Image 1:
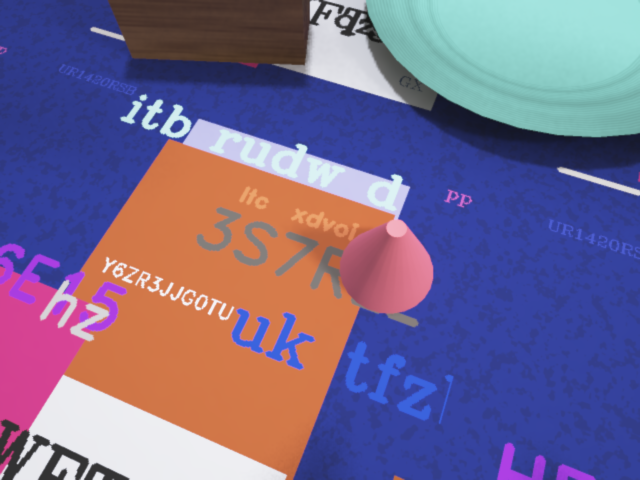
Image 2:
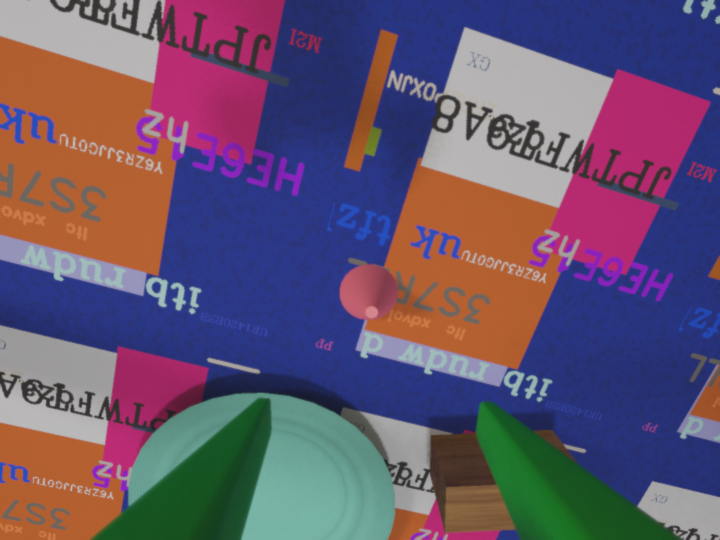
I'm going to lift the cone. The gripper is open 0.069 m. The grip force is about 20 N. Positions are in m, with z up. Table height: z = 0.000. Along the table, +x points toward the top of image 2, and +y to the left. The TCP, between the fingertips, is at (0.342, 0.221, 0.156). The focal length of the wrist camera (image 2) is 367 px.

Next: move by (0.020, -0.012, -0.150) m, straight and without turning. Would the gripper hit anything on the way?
No.

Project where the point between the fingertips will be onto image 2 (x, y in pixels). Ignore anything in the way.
(379, 256)

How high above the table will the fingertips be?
0.005 m
